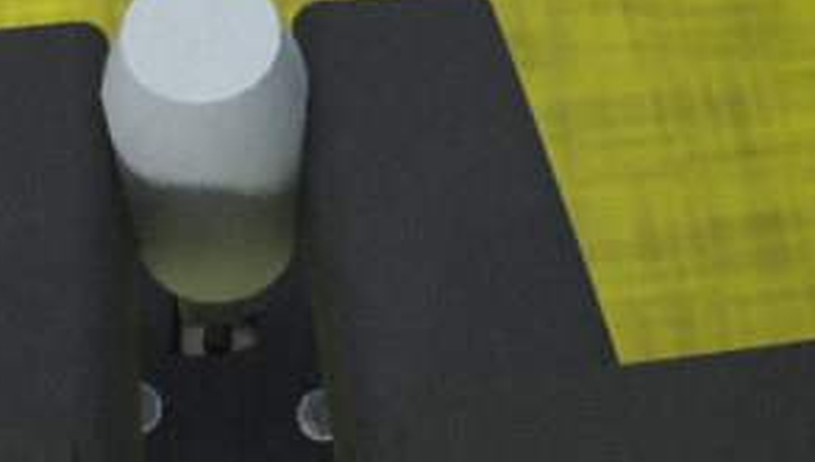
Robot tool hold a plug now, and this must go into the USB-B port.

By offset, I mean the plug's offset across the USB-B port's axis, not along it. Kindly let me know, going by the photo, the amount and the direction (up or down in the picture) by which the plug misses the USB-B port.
Up, 1 mm
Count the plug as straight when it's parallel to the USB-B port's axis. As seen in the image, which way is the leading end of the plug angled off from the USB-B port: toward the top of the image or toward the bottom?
bottom
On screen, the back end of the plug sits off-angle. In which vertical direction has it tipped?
Up
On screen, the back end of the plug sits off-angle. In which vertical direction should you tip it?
Down
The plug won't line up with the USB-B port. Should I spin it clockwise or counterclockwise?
Spin it 8° clockwise.
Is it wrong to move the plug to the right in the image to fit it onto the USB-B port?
Yes
